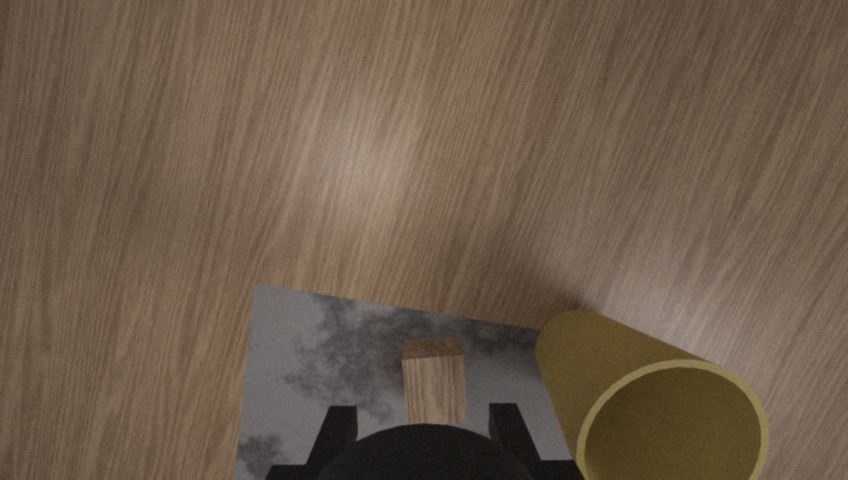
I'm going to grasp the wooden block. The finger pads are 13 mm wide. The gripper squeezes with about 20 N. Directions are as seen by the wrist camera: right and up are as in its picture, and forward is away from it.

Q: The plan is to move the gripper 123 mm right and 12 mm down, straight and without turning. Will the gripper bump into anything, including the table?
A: Yes
